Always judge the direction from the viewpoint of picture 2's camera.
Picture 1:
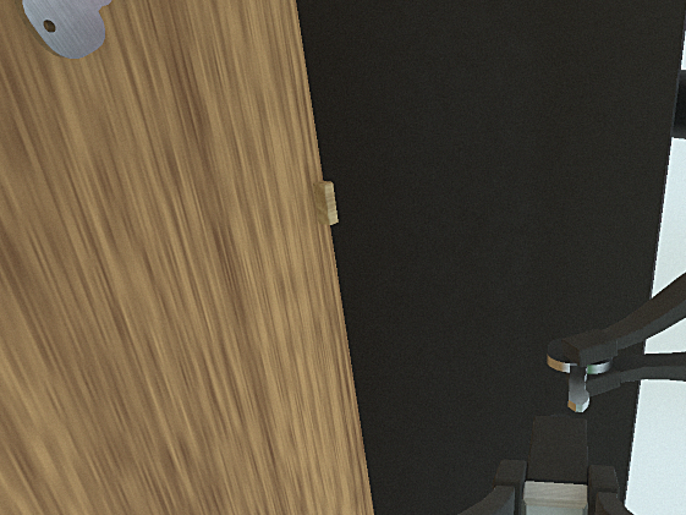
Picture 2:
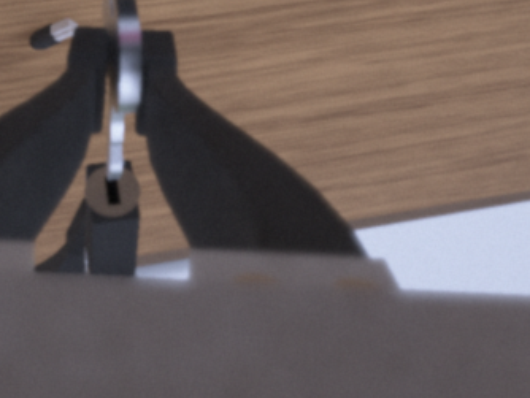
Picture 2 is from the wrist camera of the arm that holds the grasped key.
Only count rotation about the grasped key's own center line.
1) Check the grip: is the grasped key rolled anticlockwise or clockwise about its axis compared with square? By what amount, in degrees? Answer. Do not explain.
10.2 degrees anticlockwise
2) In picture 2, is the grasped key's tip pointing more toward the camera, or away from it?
away
